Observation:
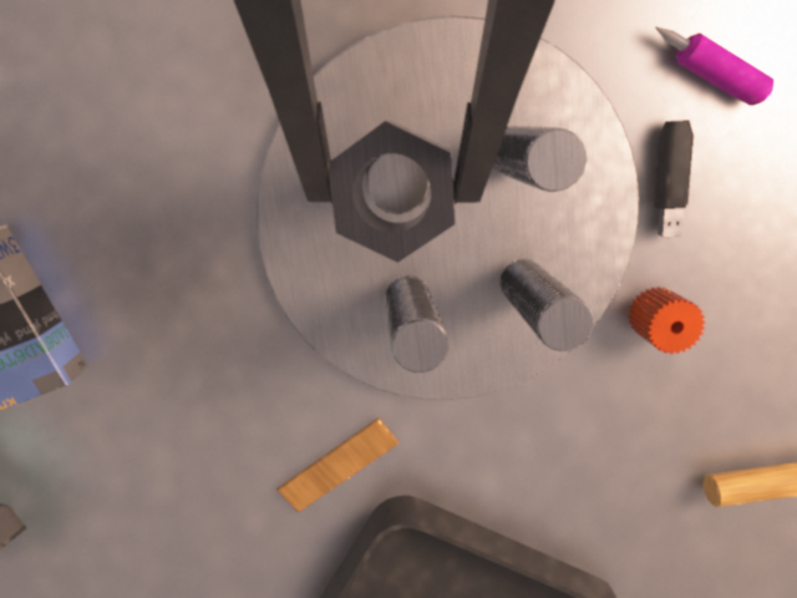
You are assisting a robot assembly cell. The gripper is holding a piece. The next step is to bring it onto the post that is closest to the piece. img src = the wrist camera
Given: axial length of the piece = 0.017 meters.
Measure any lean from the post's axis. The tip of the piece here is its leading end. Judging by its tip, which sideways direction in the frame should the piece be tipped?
Left
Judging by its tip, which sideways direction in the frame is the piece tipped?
Right
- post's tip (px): (398, 183)
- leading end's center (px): (397, 187)
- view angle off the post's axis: 7°
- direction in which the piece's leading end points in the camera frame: [0.09, -0.29, 0.95]
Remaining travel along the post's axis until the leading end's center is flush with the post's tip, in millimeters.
Hard to tell when looking along the axis: about 4 to 24 mm. A side view would settle it.
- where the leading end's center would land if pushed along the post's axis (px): (395, 182)
